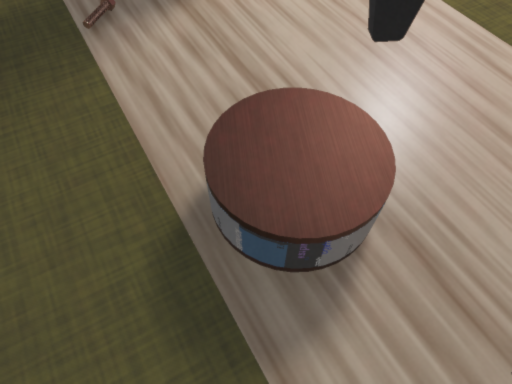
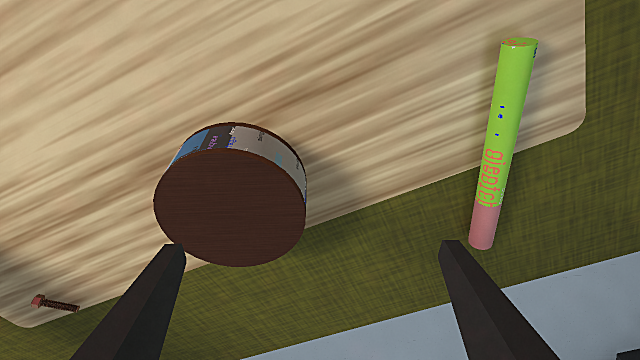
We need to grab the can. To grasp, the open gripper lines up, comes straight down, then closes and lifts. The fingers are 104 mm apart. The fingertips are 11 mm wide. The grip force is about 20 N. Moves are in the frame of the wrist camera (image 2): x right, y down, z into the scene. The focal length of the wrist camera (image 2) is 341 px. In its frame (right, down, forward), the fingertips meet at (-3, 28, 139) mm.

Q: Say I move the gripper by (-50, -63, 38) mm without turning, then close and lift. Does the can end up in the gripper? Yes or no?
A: No

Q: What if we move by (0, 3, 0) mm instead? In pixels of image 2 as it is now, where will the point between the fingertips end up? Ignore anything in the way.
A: (313, 256)

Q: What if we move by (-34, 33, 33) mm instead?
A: (247, 301)

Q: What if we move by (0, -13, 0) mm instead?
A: (313, 218)

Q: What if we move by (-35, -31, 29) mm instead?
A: (242, 175)
